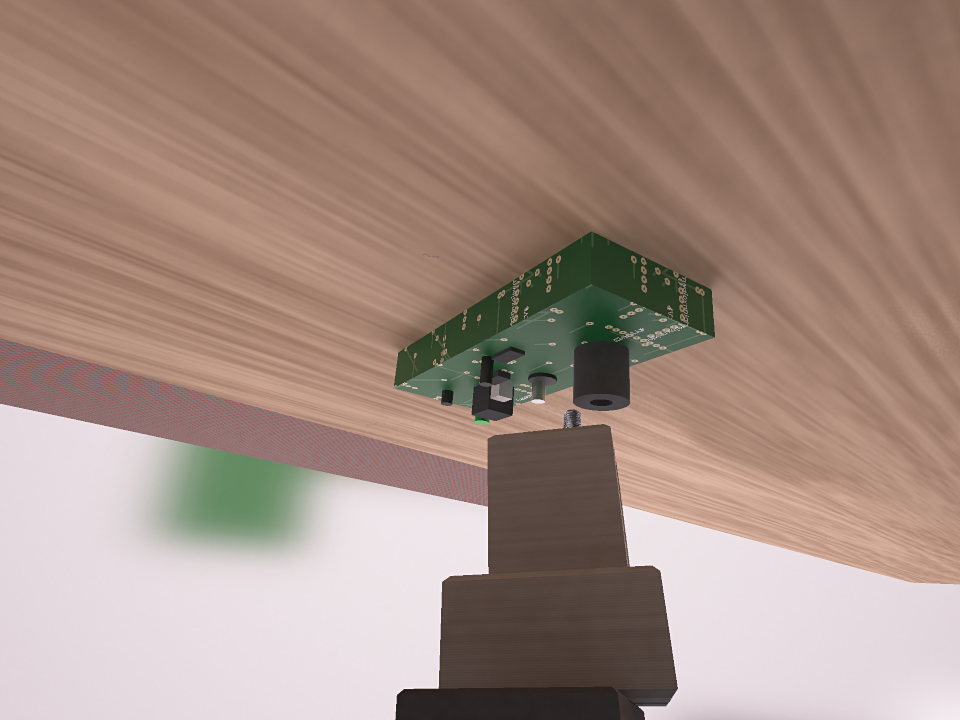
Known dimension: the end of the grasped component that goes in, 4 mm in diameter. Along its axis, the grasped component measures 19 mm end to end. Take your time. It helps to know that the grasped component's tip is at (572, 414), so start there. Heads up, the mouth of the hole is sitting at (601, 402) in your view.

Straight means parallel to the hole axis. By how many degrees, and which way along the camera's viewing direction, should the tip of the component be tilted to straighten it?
22° toward the camera

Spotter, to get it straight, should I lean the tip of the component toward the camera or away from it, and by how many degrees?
Toward the camera, 22°

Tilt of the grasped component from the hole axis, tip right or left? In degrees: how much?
Left, 1°

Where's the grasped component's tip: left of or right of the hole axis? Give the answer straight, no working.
Left

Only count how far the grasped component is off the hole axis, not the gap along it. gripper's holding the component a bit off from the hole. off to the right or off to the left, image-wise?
to the left
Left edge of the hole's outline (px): (589, 402)
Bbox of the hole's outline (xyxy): [589, 399, 612, 406]
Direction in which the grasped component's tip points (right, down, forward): [0.11, -0.72, 0.68]
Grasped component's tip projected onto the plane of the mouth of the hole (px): (572, 401)
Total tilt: 22°
